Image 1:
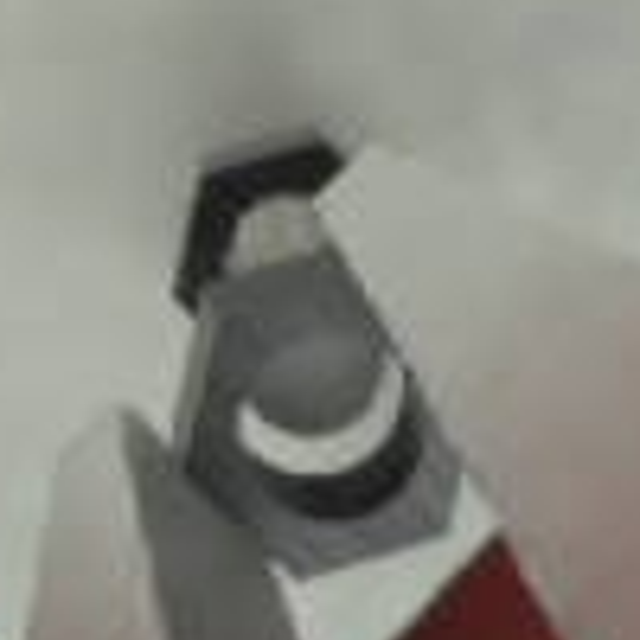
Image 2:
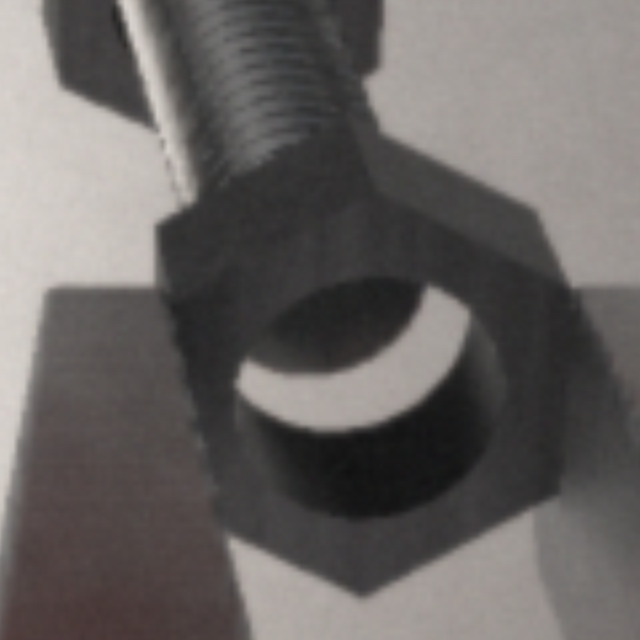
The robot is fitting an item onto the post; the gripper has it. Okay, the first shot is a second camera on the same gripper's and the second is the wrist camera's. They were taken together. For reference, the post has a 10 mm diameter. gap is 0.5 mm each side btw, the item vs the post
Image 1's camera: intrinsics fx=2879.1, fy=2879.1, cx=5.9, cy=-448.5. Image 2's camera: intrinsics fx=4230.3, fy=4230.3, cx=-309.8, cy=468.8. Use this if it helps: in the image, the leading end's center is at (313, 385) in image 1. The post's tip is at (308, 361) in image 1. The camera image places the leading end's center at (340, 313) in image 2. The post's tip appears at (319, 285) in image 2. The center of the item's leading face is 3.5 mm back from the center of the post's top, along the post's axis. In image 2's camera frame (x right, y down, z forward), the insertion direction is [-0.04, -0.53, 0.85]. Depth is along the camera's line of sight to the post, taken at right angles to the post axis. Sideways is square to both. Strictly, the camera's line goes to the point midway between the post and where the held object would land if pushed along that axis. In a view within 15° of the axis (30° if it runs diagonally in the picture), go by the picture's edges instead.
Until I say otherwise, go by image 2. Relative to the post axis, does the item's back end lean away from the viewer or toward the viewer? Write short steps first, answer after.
Leading end at (340, 313)
10 mm back along its center line: (374, 416)
If it were straight, that would be at (382, 437)
The difference has a component of 21.8 px toward the viewer
At about 20.57 px/mm, that's 21.8 / 20.57 = 1.1 mm
Its back end leans asin(1.1 / 10) = 6° that way, so its leading end points away from the viewer
So: toward
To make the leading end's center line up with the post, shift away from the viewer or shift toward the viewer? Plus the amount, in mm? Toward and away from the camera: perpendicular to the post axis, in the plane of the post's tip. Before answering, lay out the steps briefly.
Image 2: leading end at (340, 313), post at (319, 285)
Image 1: leading end at (313, 385), post at (308, 361)
Let g be the gap along the axis, d the offset away from image 2's camera, and s the offset to the right in image 2
s ≈ 0.5 mm
In image 2 it looks 1.4 mm out along the axis: 0.52 g + 0.85 d = 1.4
In image 1 it looks 1.5 mm out along the axis: 0.24 g - 0.53 d + 0.81 s = 1.5
Solving: g = 3.5 mm, d = -0.5 mm
So: 0.5 mm away
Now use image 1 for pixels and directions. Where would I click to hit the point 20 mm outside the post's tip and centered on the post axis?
(320, 449)
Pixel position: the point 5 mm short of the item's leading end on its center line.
(324, 410)
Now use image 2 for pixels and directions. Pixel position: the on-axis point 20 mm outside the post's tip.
(402, 537)
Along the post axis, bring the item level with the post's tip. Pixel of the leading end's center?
(327, 273)
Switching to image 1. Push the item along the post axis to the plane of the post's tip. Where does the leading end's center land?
(311, 371)
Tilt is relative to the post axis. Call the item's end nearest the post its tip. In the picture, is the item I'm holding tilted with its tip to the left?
Yes
